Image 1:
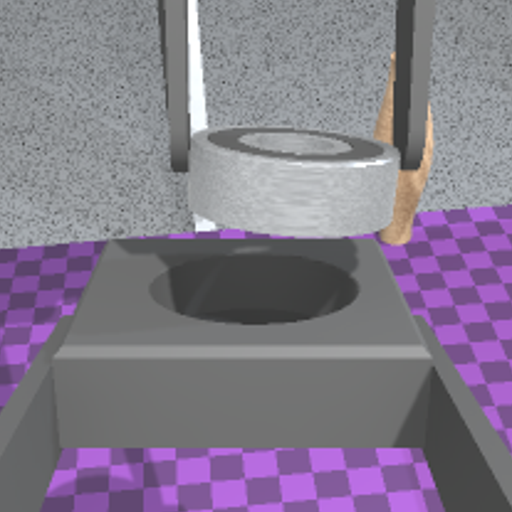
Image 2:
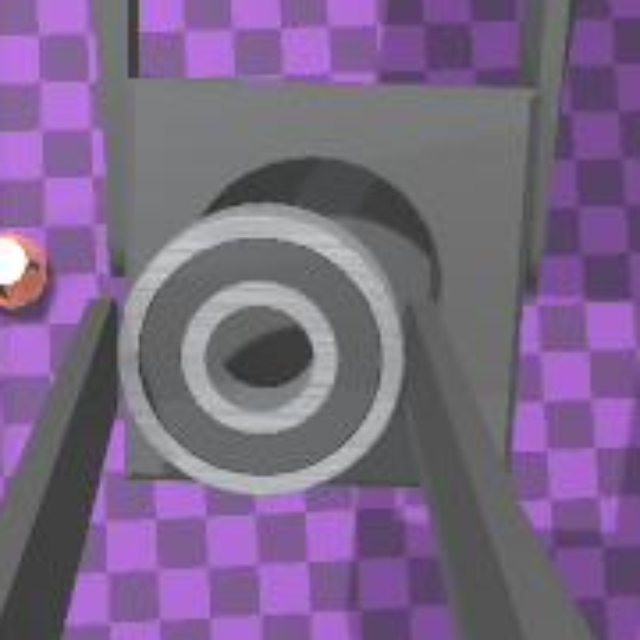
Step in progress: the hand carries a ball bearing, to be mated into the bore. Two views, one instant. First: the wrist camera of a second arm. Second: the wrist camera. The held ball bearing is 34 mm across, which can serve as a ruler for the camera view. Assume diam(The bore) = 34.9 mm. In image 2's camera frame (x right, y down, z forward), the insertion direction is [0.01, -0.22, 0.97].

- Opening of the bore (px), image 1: [253, 284]
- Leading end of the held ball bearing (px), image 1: [289, 209]
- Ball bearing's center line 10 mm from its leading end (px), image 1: [294, 149]
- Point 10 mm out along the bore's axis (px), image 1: [254, 227]
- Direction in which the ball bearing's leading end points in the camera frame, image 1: [-0.07, 0.92, 0.39]
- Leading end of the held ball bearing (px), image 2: [265, 338]
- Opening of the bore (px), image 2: [310, 290]
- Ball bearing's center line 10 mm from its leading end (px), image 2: [259, 357]
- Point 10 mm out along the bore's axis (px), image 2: [313, 303]
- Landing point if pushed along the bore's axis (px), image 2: [265, 319]
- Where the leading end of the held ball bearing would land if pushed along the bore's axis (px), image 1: [288, 276]

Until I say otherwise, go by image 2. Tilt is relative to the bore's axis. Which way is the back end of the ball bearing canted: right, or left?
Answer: It's canted left.

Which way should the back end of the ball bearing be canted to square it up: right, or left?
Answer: It should be canted right.

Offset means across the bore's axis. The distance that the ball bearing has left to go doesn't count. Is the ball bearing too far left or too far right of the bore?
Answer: left

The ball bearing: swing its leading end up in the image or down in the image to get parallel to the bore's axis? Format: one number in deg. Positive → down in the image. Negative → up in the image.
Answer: 1

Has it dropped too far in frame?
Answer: Yes
